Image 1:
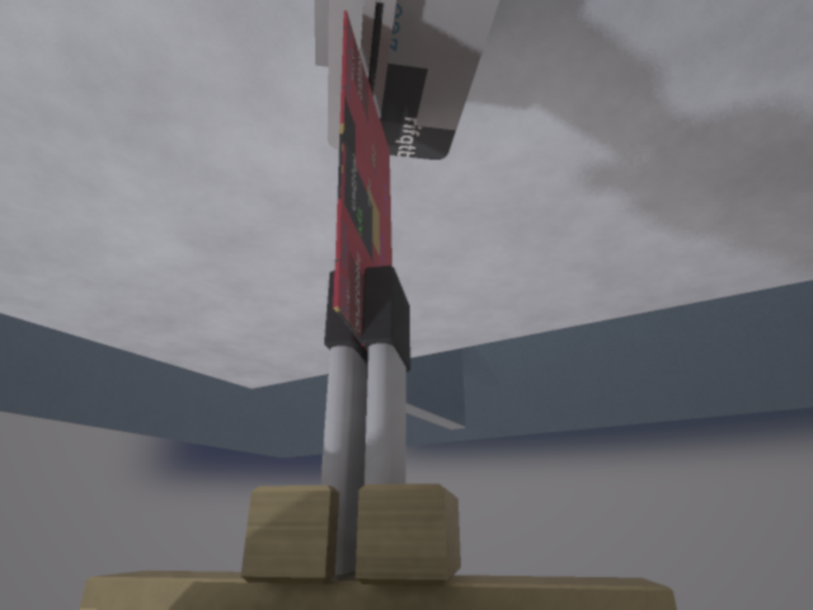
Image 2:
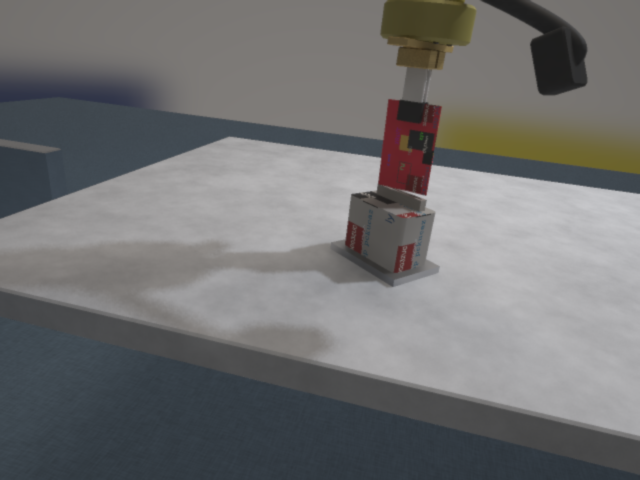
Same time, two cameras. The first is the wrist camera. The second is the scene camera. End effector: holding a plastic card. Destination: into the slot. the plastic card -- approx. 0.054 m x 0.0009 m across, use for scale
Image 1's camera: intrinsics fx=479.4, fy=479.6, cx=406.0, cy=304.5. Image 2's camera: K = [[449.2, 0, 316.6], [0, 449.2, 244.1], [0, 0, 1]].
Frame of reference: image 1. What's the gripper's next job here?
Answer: Turn the plastic card 19° clockwise, as seen from its back end. Then slide it straight in.
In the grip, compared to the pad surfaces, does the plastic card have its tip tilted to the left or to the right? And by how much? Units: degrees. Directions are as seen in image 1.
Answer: 2° left
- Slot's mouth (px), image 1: (370, 89)
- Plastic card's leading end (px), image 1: (370, 92)
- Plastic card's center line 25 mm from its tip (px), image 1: (370, 154)
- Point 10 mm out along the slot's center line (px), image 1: (369, 112)
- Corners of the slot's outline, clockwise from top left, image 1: (375, 1), (384, 2), (367, 151), (360, 151)
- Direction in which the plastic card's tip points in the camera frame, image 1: [-0.03, -0.91, 0.42]
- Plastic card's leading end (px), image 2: (401, 189)
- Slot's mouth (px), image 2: (401, 191)
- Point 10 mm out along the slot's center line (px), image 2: (402, 181)
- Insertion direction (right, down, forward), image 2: [-0.09, 0.91, 0.40]
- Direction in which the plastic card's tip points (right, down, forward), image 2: [-0.06, 0.91, 0.42]
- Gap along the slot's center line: 0.0016 m
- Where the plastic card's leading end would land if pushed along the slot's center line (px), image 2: (401, 191)
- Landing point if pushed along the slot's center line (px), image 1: (370, 89)
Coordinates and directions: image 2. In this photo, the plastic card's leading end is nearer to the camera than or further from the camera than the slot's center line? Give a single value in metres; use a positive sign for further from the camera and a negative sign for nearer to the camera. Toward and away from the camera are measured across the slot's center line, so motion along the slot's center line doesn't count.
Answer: 0.0000
